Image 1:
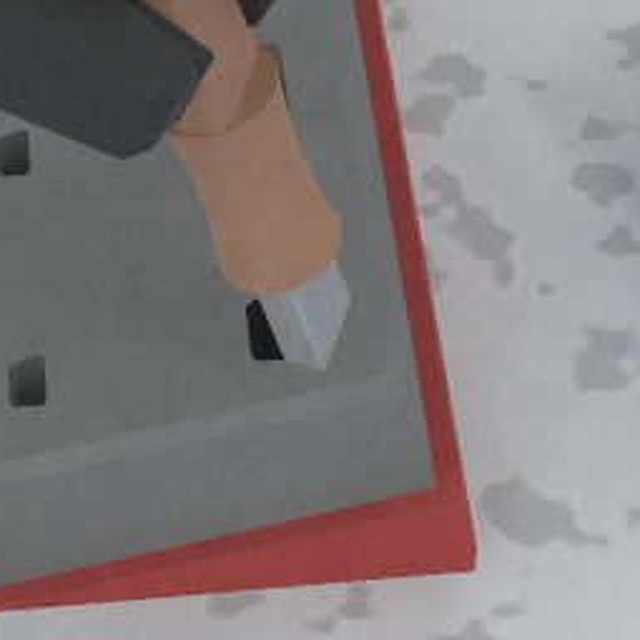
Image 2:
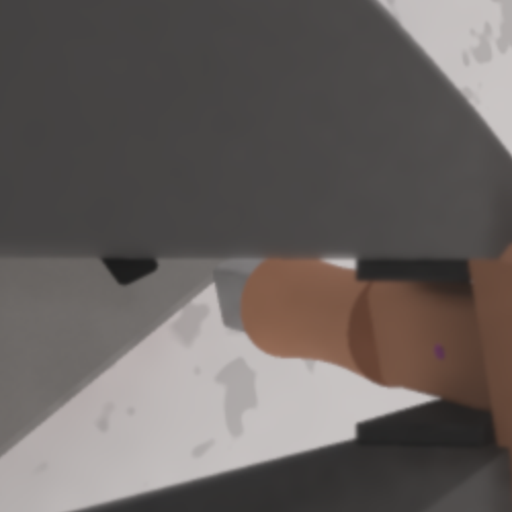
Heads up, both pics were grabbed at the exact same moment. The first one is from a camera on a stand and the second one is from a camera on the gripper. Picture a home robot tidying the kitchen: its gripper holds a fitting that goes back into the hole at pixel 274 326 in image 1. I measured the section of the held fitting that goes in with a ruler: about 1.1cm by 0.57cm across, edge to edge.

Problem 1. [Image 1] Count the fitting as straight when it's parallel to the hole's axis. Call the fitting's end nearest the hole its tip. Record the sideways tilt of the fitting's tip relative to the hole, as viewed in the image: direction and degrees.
Right, 4°

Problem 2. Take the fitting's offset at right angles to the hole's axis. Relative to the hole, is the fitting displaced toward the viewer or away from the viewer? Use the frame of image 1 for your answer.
Toward the viewer

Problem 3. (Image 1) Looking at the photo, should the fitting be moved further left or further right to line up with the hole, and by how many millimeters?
Further left, 4.4 mm

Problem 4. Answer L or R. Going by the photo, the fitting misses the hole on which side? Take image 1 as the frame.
R

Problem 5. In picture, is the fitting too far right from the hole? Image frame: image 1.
Yes

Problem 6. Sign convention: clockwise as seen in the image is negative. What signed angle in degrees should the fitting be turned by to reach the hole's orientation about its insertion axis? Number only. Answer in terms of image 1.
23

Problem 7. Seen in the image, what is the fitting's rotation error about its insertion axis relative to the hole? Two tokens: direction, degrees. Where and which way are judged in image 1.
clockwise 23

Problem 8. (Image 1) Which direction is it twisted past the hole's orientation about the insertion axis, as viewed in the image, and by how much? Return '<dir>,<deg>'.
clockwise,23
